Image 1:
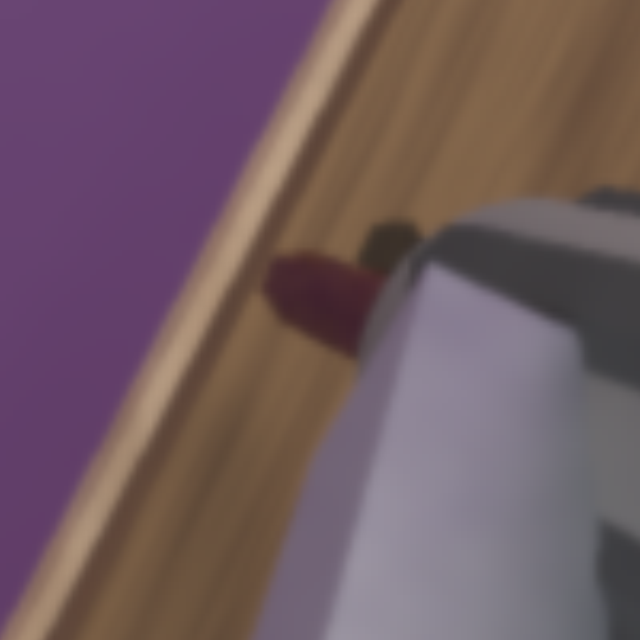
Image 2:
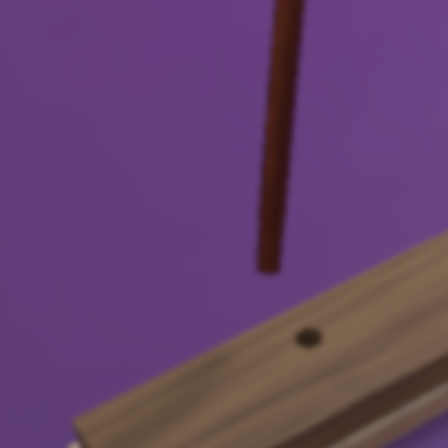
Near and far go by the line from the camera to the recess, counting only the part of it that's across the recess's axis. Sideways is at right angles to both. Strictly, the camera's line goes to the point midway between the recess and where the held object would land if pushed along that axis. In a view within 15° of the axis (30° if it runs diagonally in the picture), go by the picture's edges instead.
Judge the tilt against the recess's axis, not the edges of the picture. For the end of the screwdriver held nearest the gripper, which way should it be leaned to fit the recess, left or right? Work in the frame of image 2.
left
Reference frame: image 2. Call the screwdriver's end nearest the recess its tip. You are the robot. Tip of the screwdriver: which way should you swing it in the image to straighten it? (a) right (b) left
a
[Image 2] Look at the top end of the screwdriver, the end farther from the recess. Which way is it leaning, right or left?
Right
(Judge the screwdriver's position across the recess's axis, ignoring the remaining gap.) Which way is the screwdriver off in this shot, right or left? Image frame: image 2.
It's off to the left.
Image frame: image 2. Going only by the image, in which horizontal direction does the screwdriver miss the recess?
Leftward
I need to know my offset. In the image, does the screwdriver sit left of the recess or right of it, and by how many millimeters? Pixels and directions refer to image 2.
Left of it, 6.2 mm
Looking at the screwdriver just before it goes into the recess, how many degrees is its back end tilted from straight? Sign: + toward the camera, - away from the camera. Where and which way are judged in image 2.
-10°
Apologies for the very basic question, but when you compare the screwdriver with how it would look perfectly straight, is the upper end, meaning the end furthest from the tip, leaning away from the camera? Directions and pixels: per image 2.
Yes
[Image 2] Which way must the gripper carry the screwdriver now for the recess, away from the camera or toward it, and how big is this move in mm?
Toward the camera, 5.9 mm.
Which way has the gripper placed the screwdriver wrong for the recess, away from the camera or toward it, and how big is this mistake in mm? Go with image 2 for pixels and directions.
Away from the camera, 5.9 mm.
